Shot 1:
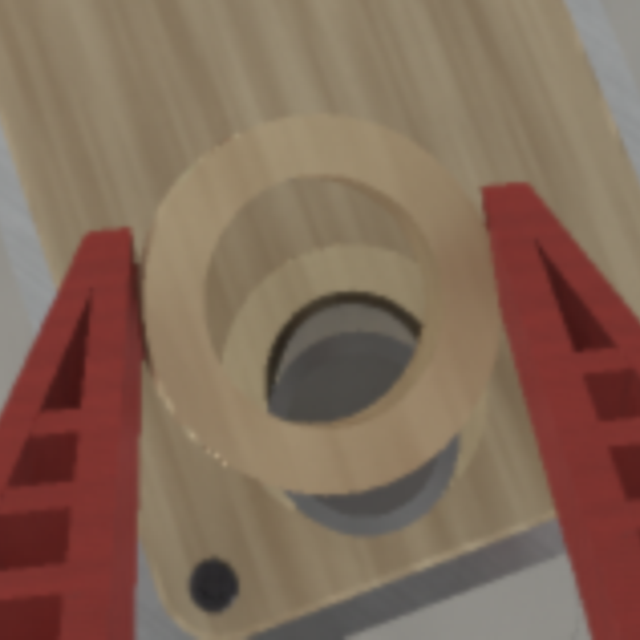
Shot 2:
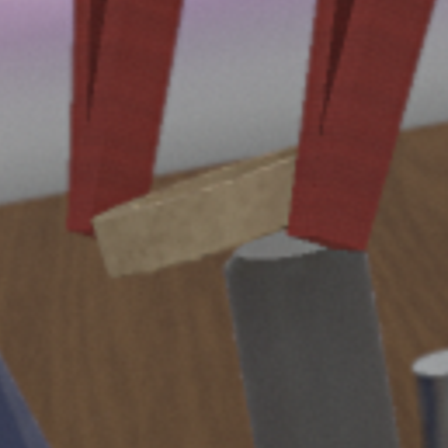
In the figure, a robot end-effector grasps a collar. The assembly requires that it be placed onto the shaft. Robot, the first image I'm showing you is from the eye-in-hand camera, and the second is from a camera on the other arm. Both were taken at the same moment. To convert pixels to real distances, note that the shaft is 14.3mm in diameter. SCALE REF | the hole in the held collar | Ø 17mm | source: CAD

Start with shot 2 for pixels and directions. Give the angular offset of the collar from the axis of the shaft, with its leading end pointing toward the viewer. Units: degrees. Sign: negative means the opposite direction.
8
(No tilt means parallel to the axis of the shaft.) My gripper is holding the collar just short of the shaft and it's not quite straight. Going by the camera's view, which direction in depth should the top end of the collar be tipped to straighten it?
Toward the camera
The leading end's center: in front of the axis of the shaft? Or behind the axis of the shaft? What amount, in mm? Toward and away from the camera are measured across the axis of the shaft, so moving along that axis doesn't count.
In front, 9 mm
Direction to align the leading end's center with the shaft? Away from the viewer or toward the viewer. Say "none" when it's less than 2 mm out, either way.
Away
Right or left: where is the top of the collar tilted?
left
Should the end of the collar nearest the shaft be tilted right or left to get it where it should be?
left
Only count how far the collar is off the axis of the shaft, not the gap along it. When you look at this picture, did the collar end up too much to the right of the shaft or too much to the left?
left
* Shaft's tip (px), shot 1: (362, 434)
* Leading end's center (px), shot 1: (309, 299)
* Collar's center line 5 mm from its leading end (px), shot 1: (322, 299)
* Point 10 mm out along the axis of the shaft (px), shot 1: (364, 449)
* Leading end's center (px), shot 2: (238, 233)
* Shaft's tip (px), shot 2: (292, 242)
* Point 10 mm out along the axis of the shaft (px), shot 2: (275, 143)
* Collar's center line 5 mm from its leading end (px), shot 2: (221, 182)
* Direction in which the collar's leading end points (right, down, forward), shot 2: [0.32, 0.95, -0.05]
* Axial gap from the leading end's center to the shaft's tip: 4 mm
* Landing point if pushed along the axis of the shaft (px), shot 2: (245, 273)
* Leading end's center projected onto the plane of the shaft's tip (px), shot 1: (309, 297)
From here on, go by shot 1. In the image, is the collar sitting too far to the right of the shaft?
No
